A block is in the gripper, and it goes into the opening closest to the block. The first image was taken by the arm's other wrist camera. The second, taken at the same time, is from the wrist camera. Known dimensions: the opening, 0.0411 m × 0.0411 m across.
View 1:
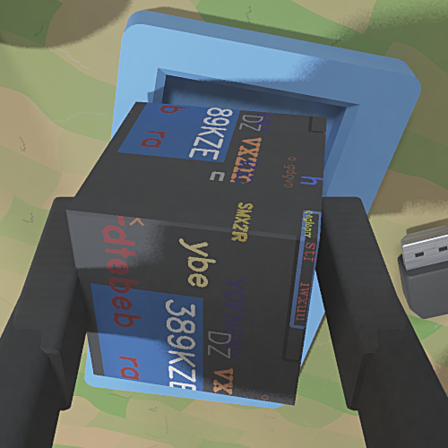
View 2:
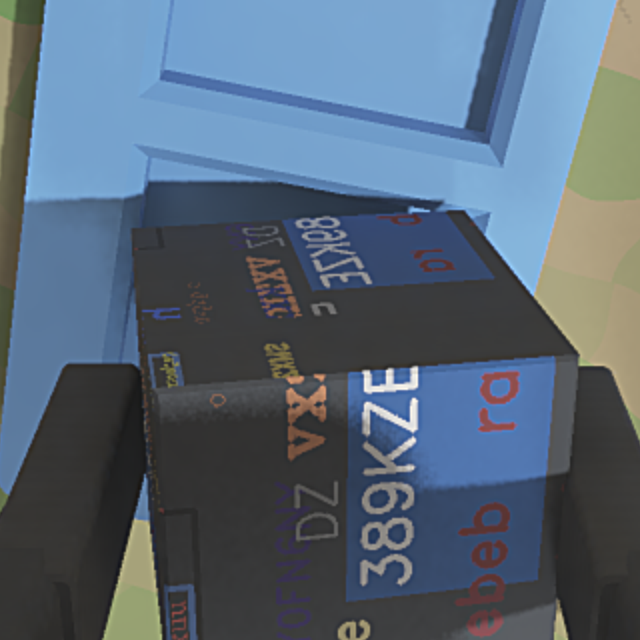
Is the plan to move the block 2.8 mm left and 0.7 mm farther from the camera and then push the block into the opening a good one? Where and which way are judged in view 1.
No. That move goes the wrong way. Swing the block's back end 11° right, pivoting on its leading end. Roll it 11° clockwise, as seen from its back end. Shift the block 2.8 mm right and 0.7 mm farther from the camera. Then push it straight in.
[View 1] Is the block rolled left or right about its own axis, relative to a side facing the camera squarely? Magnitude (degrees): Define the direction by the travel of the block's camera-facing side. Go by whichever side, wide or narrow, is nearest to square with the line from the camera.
12° left
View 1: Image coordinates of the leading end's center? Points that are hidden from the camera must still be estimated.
x=227, y=189
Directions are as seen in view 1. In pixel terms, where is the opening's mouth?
x=237, y=174
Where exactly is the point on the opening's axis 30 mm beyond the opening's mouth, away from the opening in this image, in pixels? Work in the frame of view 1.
x=244, y=253
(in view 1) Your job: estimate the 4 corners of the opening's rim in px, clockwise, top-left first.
x=165, y=78, x=348, y=111, x=296, y=252, x=141, y=229
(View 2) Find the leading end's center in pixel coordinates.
x=301, y=368
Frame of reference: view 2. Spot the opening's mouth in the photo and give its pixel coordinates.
x=281, y=340
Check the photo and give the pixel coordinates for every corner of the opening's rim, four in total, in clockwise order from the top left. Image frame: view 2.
x=145, y=161, x=471, y=223, x=402, y=497, x=104, y=448
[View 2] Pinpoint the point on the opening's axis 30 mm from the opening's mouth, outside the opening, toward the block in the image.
x=270, y=456
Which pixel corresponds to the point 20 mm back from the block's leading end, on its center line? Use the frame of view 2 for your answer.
x=330, y=446
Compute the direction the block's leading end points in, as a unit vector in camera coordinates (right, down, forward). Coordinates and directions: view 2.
[-0.21, -0.42, 0.89]
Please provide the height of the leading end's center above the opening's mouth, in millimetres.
7.3
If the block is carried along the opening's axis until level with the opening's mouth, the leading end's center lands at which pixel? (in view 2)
x=303, y=343
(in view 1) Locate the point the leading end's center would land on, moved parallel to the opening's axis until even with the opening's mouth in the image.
x=226, y=172
